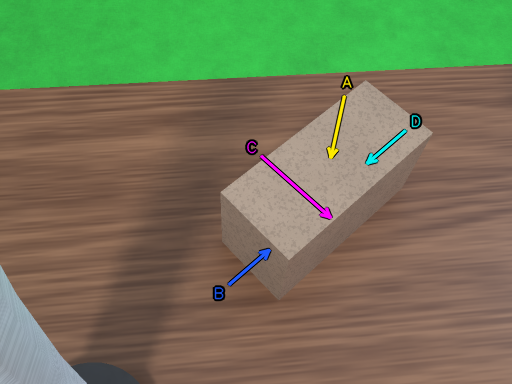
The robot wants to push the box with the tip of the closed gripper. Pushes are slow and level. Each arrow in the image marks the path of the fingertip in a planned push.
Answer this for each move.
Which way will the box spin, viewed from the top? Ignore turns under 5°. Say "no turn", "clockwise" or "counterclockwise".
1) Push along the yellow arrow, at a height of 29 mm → clockwise
